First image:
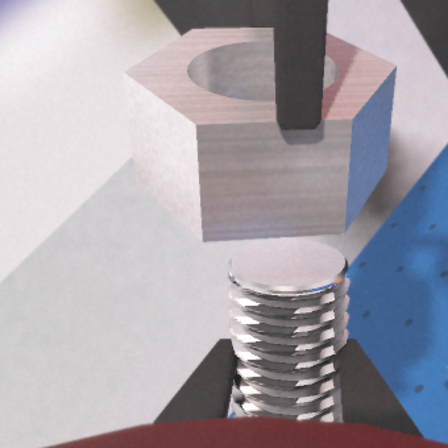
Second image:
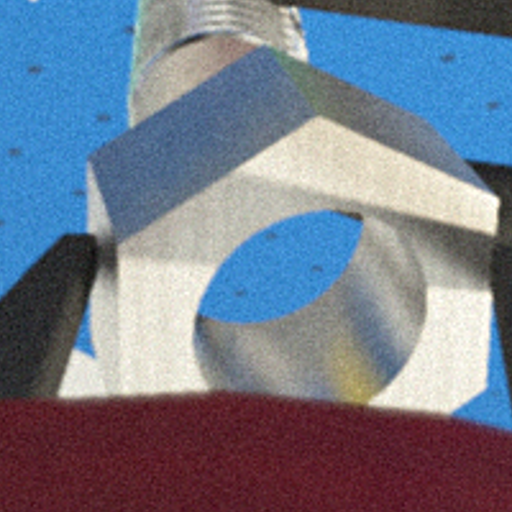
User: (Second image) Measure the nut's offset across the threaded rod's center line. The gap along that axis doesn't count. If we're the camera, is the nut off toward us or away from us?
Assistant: away from us
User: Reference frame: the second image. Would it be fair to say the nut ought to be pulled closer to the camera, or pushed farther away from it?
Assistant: pulled
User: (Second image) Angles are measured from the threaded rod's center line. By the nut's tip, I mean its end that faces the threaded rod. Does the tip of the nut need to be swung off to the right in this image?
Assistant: Yes.
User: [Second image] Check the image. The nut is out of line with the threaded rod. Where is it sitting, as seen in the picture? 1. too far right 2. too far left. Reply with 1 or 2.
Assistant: 1
